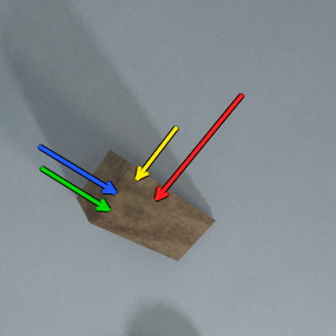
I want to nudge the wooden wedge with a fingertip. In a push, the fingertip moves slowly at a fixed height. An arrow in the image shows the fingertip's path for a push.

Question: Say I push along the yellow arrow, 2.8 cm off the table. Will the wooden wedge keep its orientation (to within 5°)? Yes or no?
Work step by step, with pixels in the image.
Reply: The push goes from [175, 128] to [137, 178].
In the image, it goes mostly down.
The center of mass is at [138, 206]. Projected to the push's height, it's at [150, 218].
The push's line passes left of the center of mass.
Pushing down, left of the center of mass, turns it counterclockwise.
Answer: No
